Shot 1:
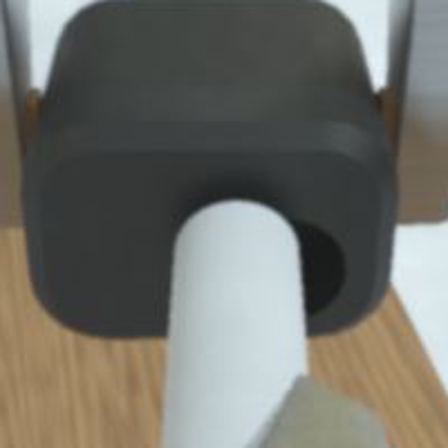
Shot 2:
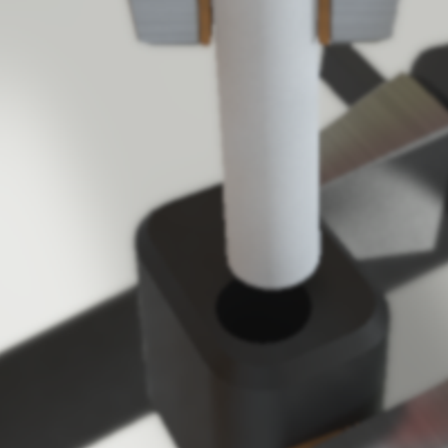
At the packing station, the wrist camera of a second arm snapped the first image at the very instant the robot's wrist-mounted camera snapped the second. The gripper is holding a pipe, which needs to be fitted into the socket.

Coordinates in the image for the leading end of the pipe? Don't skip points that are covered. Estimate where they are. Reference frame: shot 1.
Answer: (236, 254)

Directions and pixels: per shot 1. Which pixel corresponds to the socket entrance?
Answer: (284, 272)

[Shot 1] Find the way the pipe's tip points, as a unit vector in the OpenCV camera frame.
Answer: [0.01, -0.55, 0.83]

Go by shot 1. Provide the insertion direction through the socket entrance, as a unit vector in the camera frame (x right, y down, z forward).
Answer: [-0.01, -0.54, 0.84]

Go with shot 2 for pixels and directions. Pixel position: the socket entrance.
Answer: (263, 306)

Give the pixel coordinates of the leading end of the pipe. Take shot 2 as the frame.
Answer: (273, 254)

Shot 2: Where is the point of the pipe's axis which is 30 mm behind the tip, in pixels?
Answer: (266, 64)

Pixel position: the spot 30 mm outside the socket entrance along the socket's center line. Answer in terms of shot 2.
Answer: (260, 120)

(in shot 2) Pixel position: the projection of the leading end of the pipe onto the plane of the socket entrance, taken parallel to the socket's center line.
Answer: (273, 270)

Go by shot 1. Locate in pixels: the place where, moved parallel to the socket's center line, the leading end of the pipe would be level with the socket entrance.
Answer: (235, 238)

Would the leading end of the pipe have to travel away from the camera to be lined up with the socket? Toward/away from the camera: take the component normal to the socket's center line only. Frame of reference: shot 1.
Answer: Yes

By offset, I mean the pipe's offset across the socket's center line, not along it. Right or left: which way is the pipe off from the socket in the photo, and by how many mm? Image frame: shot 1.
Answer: Left, 4.5 mm

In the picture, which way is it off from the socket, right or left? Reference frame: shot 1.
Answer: left
